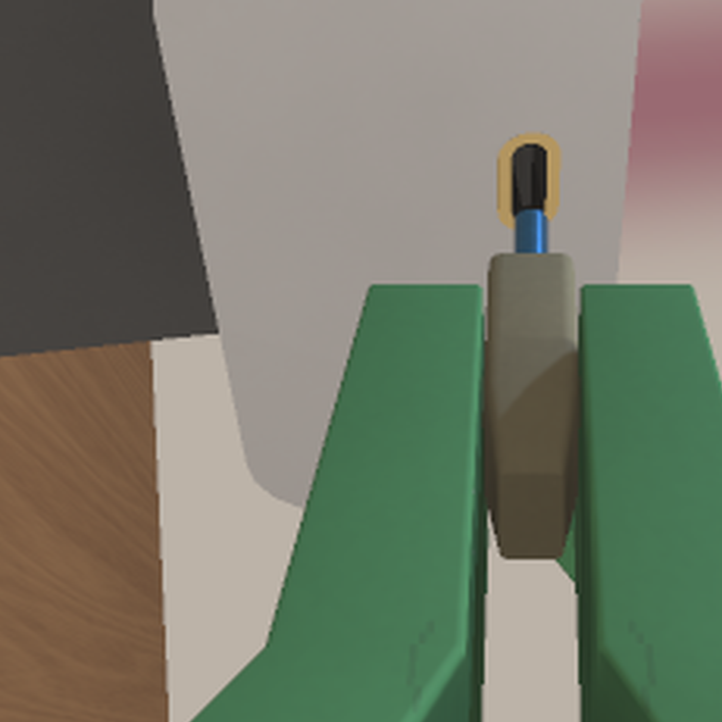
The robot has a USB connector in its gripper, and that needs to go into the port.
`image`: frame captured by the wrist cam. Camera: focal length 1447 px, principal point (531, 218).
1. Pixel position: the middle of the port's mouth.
(528, 183)

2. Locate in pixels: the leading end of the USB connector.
(531, 254)

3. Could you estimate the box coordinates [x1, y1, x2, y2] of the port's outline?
[510, 143, 547, 221]

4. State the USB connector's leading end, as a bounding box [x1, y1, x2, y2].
[514, 207, 548, 299]

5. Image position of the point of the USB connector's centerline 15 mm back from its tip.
(531, 382)

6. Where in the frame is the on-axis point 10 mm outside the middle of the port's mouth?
(549, 271)

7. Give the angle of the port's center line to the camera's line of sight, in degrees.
44

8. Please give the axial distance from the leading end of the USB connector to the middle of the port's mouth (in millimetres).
11.5

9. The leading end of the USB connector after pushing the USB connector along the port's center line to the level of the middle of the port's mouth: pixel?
(508, 151)

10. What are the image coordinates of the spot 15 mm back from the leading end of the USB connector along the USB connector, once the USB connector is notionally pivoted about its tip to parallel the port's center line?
(566, 415)

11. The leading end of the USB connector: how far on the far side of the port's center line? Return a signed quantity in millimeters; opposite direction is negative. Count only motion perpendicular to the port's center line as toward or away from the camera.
-4.0

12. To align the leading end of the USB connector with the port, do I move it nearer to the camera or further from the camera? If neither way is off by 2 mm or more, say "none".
further

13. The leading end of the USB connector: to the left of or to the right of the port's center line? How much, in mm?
1.0 mm left

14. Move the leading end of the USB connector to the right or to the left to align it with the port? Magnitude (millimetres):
1.0 mm right

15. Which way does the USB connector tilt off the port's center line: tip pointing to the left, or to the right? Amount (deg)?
7° right

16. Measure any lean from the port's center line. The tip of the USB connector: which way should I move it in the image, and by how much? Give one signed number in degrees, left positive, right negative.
7°

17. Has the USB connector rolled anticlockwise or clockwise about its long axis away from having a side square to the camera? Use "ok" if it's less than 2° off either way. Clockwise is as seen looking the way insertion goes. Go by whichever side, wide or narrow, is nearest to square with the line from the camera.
ok

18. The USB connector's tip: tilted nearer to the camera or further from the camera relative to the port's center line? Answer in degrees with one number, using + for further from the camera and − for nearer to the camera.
14

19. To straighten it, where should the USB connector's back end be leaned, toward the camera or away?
It should be leaned away from the camera.

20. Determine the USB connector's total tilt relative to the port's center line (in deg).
15
